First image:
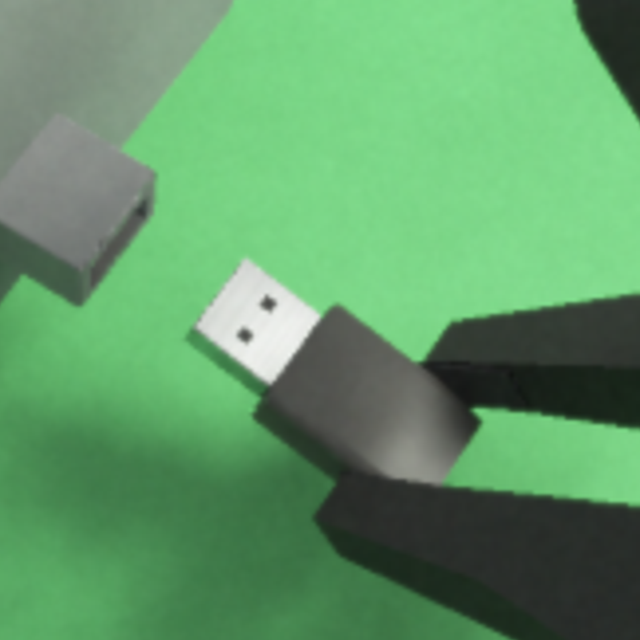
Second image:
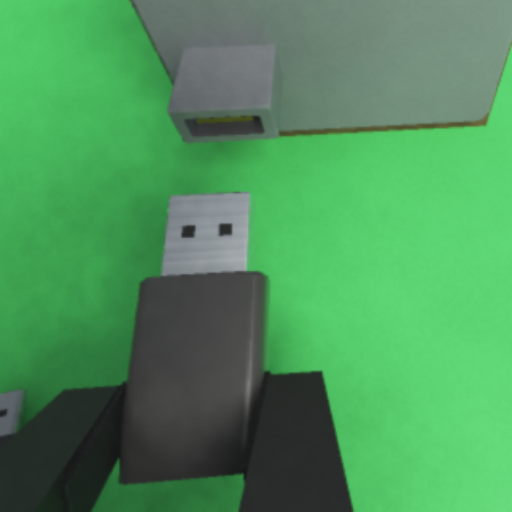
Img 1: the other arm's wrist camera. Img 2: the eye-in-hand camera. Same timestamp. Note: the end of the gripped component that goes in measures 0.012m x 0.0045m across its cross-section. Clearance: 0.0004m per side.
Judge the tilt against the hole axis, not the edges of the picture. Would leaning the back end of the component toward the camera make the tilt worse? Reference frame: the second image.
No
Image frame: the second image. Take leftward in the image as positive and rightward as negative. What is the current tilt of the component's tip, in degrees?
4°
